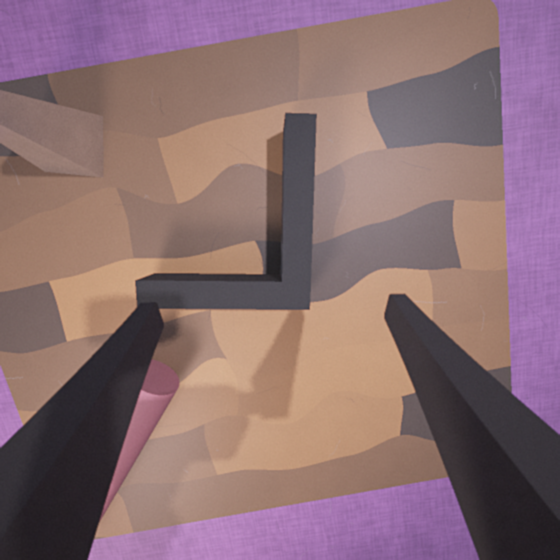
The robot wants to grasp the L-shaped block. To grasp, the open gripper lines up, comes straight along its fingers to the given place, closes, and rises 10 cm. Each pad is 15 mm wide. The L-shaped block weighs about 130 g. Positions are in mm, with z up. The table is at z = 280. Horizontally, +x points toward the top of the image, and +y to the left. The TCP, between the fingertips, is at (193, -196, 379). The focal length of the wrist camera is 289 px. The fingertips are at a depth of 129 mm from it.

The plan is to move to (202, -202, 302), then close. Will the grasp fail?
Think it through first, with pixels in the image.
Open fingertips: (210, 268) and (353, 263)
Their height above the table: 22 mm
Way in: a finger hits the L-shaped block at (208, 288).
Answer: Yes

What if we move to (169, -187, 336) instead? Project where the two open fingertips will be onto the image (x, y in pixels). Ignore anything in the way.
(176, 331) and (343, 325)

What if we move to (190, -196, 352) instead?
(179, 303) and (366, 297)

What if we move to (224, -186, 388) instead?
(122, 243) and (377, 235)

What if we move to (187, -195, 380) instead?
(158, 326) and (384, 317)

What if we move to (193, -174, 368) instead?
(122, 307) and (333, 299)

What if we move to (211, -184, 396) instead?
(106, 280) and (376, 271)

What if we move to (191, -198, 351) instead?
(185, 302) and (370, 295)

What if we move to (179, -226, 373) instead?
(233, 336) and (443, 328)
